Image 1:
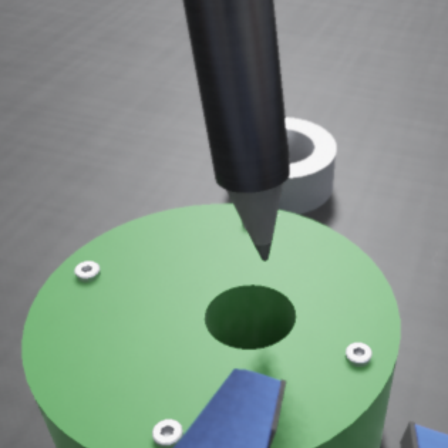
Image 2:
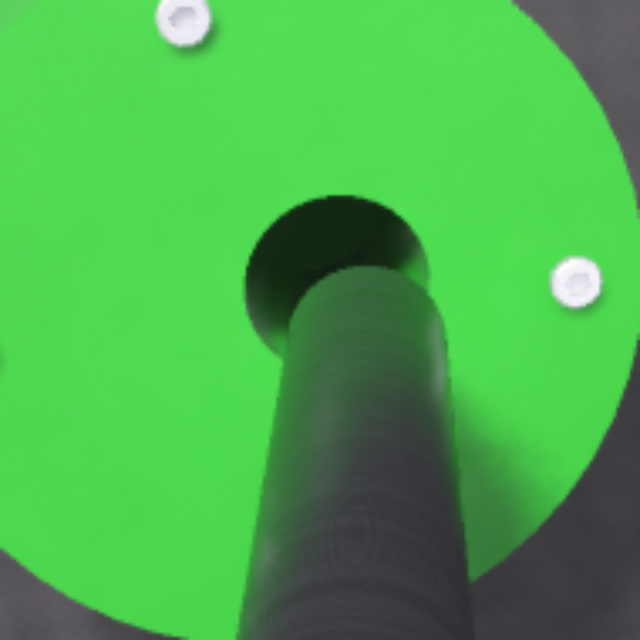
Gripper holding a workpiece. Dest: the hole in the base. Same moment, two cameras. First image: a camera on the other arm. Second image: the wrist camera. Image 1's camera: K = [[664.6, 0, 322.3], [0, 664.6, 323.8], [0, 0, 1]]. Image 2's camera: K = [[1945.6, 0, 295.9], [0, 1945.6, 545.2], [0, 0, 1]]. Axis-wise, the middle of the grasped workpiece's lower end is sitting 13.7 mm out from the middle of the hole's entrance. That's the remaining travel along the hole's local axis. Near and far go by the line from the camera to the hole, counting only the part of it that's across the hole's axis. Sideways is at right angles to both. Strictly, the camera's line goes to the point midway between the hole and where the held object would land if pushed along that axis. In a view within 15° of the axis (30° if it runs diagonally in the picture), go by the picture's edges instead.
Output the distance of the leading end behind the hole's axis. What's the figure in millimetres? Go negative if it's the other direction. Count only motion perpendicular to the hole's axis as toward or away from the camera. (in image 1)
3
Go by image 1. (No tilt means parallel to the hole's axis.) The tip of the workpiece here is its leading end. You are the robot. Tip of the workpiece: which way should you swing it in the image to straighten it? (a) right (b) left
b
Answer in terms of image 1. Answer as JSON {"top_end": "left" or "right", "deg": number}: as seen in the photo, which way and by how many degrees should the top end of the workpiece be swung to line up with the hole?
{"top_end": "right", "deg": 5}
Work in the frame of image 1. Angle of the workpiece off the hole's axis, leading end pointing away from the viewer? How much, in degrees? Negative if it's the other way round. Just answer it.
-7
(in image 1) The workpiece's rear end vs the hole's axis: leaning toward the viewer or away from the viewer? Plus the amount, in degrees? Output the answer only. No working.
7 deg away
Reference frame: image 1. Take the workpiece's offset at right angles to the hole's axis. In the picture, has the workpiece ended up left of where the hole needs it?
No
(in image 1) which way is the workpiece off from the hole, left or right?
right
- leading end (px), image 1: (265, 259)
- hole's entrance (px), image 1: (250, 315)
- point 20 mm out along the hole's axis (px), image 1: (247, 245)
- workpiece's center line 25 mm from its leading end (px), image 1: (249, 148)
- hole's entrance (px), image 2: (337, 286)
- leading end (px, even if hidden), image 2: (369, 287)
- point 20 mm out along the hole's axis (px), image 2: (361, 350)
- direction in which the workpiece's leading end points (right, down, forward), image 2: [0.04, -0.39, 0.92]
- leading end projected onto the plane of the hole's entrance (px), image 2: (352, 247)
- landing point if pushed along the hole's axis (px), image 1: (266, 305)
